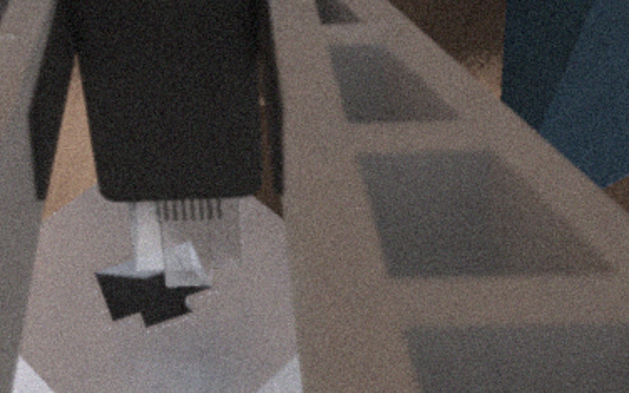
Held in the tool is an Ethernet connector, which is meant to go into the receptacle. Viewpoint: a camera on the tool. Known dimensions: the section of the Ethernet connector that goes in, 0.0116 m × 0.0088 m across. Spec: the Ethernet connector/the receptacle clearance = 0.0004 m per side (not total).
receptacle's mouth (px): [152, 280]
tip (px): [189, 246]
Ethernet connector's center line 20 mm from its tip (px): [177, 120]
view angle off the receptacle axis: 36°
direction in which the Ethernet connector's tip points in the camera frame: [0.08, 0.79, 0.61]
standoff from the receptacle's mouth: 10.1 mm
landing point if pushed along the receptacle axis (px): [193, 300]
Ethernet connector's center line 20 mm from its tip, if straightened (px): [179, 123]

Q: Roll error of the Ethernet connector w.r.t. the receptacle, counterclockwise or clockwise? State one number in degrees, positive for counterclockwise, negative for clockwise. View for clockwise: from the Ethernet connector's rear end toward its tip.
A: -20

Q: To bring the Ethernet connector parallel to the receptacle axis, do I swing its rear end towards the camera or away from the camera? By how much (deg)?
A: 1° towards

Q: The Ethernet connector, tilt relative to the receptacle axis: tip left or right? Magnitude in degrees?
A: 0°

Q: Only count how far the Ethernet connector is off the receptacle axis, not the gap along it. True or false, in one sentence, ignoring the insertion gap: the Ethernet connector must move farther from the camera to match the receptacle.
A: True, it must move farther from the camera.

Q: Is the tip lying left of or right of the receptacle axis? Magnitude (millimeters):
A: 4.6 mm right

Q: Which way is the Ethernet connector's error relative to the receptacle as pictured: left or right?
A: Right
